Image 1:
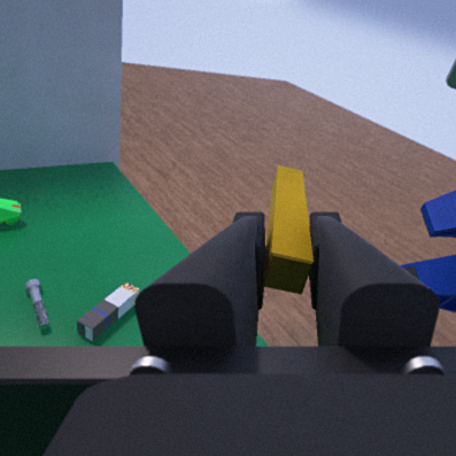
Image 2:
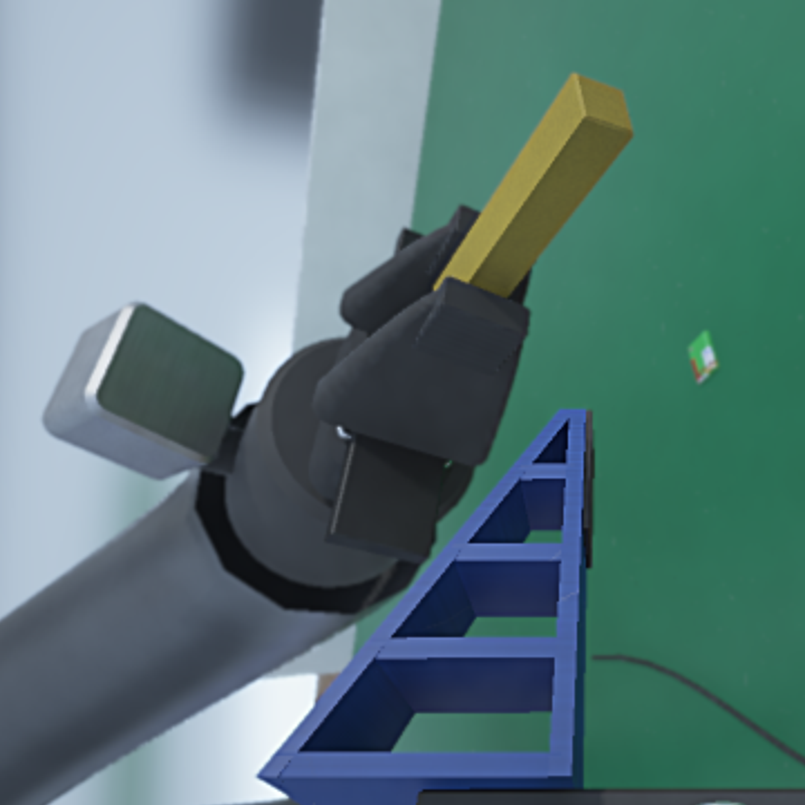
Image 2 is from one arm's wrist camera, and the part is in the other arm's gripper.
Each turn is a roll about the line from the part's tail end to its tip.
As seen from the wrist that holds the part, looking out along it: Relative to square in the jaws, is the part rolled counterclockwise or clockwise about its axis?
Clockwise
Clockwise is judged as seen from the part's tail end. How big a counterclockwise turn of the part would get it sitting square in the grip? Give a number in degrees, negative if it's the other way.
15
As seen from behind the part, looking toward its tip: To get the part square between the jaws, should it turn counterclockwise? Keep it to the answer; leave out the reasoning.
Yes
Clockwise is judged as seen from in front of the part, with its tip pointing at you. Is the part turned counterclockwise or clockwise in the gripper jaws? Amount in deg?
Counterclockwise, 15°
